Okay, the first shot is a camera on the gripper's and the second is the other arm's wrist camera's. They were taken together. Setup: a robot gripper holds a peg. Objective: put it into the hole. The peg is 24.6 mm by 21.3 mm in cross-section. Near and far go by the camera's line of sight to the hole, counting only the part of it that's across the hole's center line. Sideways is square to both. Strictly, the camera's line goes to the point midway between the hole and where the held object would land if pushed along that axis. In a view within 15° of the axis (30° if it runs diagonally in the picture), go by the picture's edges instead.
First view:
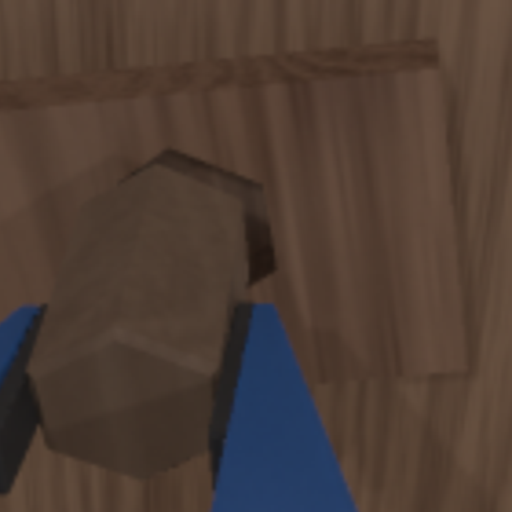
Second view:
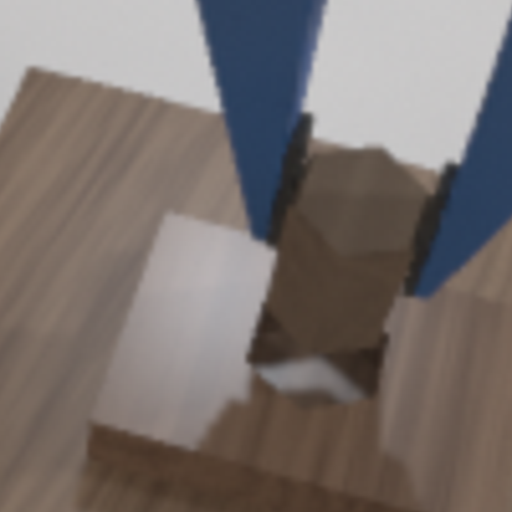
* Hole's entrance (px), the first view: [186, 235]
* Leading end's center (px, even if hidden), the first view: [168, 234]
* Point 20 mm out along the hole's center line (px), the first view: [162, 309]
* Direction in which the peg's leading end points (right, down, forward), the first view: [-0.04, -0.56, 0.83]
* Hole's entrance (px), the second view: [318, 348]
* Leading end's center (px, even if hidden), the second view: [329, 300]
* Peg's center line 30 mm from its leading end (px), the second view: [358, 213]
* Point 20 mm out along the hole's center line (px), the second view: [338, 281]
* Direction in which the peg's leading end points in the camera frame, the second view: [0.01, 0.48, 0.88]
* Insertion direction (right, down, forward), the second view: [-0.02, 0.60, 0.80]
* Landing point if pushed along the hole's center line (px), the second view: [322, 327]
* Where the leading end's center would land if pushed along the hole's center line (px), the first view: [178, 207]
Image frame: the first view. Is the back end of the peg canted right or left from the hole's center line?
Right
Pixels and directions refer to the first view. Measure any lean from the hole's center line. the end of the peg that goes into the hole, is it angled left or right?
left
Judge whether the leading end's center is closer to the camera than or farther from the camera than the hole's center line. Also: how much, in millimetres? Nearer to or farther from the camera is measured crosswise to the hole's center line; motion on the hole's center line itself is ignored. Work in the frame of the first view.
Closer, 4.1 mm
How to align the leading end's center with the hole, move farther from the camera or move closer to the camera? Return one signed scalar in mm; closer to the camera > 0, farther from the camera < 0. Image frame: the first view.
-4.1
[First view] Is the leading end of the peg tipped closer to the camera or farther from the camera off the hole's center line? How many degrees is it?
Closer, 7°
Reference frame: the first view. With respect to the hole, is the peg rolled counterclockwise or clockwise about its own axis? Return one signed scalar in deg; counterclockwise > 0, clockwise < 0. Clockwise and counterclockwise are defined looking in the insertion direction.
-5
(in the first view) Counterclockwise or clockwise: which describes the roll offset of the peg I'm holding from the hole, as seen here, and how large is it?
Clockwise, 5°.
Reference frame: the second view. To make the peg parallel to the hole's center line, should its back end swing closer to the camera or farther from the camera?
Farther
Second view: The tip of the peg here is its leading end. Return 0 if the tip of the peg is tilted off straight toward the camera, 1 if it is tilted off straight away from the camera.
1
